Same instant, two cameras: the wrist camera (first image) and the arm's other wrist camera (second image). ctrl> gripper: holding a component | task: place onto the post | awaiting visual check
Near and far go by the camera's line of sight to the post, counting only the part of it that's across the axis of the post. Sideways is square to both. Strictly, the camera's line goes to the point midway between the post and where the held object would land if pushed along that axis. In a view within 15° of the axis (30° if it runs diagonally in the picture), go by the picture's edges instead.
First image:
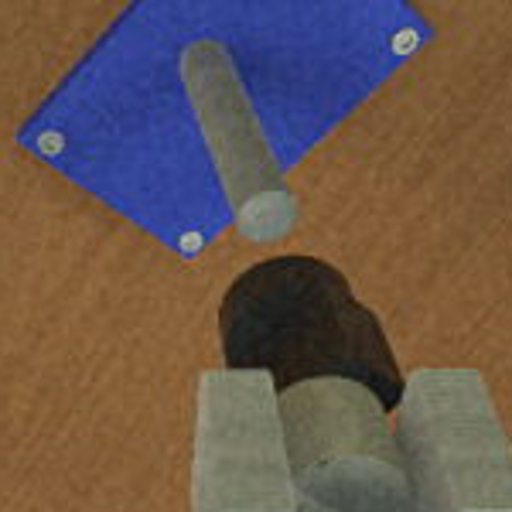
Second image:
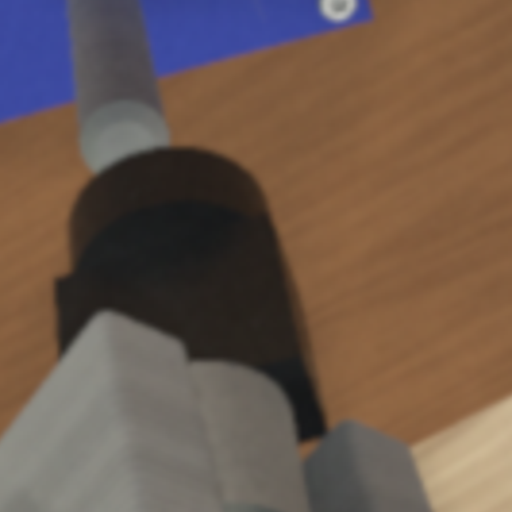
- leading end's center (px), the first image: (285, 314)
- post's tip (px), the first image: (270, 223)
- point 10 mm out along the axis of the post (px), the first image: (283, 256)
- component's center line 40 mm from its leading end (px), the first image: (331, 466)
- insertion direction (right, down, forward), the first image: [-0.14, -0.72, 0.67]
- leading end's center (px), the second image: (169, 227)
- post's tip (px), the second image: (125, 148)
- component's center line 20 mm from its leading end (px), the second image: (187, 349)
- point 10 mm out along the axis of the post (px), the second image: (130, 184)
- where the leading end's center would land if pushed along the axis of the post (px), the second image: (154, 142)
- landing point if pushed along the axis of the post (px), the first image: (254, 235)
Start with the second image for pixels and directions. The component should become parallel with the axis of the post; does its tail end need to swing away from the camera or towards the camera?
towards
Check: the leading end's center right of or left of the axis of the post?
right
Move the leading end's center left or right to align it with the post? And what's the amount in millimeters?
left, 3.7 mm
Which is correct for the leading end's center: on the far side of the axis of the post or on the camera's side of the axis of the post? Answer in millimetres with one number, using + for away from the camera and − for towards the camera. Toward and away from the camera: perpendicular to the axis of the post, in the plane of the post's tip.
-0.2
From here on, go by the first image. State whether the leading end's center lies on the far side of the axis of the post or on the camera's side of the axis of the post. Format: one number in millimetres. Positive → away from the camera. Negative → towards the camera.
1.3
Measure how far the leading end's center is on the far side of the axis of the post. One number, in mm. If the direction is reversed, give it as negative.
1.3
